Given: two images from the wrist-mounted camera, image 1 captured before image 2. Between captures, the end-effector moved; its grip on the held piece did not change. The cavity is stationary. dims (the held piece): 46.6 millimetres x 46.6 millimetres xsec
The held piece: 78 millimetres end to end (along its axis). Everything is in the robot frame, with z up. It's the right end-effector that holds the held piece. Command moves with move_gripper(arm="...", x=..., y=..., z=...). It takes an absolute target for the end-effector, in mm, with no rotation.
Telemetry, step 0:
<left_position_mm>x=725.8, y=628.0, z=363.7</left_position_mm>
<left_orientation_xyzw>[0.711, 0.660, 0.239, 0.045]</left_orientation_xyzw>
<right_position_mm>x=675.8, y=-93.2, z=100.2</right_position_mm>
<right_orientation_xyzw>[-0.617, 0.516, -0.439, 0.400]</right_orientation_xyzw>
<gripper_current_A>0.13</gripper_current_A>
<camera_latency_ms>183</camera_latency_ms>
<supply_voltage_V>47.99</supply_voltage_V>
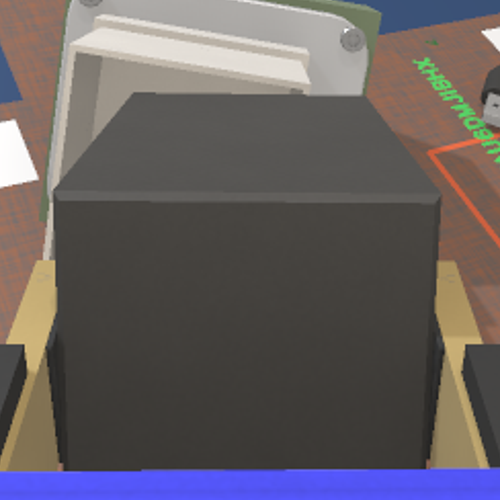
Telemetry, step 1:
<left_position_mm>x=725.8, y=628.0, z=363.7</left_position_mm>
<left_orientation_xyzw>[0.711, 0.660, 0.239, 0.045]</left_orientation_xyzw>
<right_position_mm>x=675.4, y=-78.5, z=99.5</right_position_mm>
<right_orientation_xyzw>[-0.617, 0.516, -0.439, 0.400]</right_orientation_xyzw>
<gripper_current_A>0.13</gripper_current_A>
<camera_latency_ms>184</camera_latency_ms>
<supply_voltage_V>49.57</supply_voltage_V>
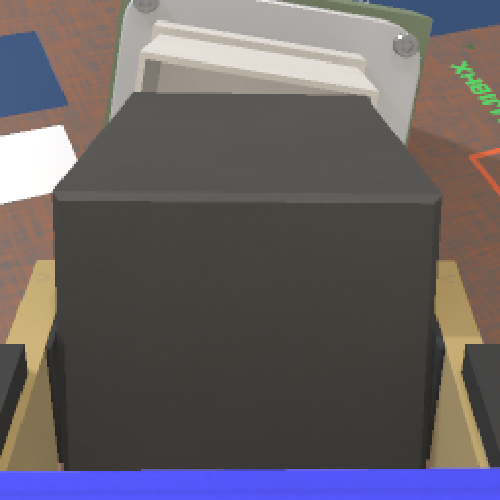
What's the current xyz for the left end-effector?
x=725.8, y=628.0, z=363.7
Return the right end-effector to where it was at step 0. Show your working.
Now at x=675.4, y=-78.5, z=99.5
Move by x=0.4, y=-14.7, z=0.7
x: 675.4 + 0.4 = 675.8
y: -78.5 - 14.7 = -93.2
z: 99.5 + 0.7 = 100.2
=> move_gripper(arm="right", x=675.8, y=-93.2, z=100.2)
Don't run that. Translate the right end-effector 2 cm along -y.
move_gripper(arm="right", x=675.4, y=-98.5, z=99.5)
